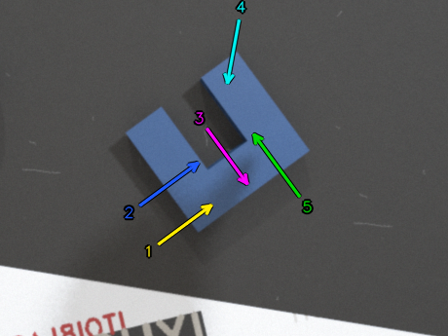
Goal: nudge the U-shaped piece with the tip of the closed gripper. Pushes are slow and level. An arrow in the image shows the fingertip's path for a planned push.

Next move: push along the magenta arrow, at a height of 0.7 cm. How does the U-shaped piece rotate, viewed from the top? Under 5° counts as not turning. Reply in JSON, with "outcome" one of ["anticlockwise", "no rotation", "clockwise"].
{"outcome": "no rotation"}

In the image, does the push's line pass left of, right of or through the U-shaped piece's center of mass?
Through it

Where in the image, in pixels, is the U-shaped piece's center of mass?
[220, 146]

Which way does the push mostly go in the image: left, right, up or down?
down

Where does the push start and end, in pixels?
From [207, 129] to [246, 183]
